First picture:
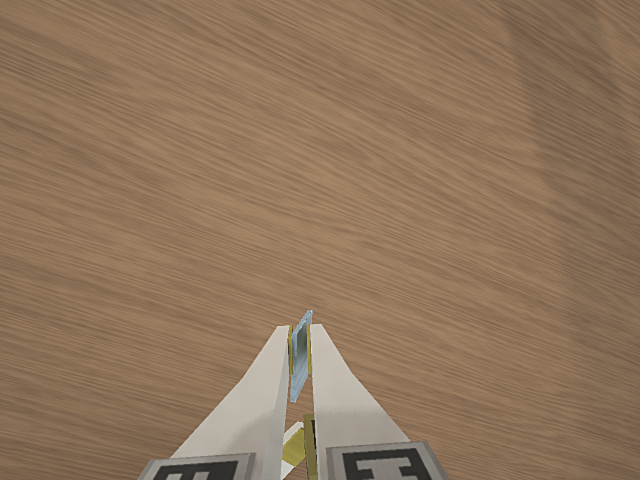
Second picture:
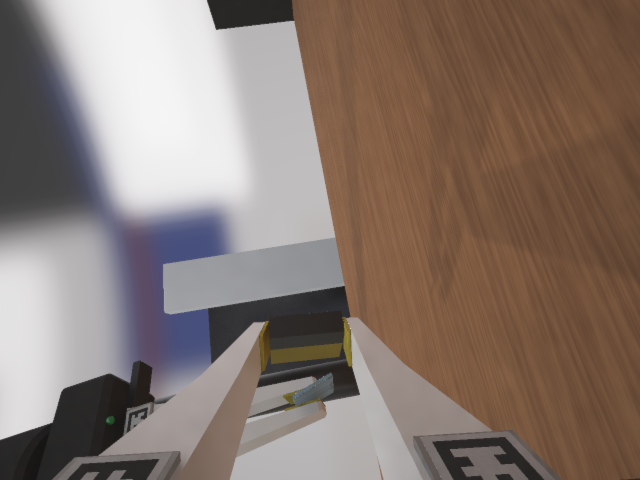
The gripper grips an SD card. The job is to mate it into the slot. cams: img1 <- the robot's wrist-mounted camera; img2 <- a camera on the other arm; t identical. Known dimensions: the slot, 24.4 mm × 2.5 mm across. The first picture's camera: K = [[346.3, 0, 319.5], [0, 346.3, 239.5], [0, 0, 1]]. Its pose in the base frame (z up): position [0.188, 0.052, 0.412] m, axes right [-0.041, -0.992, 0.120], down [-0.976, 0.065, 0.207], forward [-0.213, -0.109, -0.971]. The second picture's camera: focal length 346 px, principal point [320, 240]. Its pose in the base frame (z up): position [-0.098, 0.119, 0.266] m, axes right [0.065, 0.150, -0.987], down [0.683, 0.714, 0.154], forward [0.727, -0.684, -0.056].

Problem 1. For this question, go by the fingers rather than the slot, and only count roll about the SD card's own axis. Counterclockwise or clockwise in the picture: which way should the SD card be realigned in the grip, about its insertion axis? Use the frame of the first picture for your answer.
counterclockwise
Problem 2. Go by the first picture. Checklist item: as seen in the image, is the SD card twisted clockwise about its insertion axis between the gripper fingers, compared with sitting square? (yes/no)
Yes
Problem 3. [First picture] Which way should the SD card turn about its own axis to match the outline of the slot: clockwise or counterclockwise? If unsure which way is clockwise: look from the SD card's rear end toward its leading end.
counterclockwise
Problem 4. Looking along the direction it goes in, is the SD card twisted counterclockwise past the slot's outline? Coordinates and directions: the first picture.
No.
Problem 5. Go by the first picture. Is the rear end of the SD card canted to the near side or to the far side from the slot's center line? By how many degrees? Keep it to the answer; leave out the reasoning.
far side, 8°
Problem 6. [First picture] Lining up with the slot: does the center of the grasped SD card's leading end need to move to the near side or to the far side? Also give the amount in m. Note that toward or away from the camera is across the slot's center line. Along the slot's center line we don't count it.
near side, 0.0046 m
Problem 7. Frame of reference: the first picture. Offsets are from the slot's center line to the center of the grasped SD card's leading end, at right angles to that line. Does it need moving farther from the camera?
No.
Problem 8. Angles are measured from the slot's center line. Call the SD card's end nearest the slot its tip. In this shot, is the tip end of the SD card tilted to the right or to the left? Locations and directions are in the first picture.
It's tilted to the left.
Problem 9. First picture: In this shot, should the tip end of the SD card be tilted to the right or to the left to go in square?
It should be tilted to the right.
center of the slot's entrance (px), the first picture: [316, 440]
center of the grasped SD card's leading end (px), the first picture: [300, 385]
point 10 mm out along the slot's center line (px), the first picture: [316, 425]
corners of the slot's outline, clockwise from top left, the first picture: [311, 420], [316, 419], [322, 464], [317, 465]
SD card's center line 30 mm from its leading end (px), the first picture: [302, 324]
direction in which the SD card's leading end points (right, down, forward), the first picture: [-0.04, 0.98, 0.21]
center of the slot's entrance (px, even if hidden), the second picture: [304, 350]
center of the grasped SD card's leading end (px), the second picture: [312, 385]
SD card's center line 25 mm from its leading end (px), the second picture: [315, 397]
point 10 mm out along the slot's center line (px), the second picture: [303, 359]
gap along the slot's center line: 0.0294 m
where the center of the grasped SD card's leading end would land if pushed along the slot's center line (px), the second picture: [316, 360]
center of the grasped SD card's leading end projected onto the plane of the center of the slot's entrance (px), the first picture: [303, 433]
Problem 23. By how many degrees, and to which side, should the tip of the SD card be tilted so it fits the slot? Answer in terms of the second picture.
6° to the right
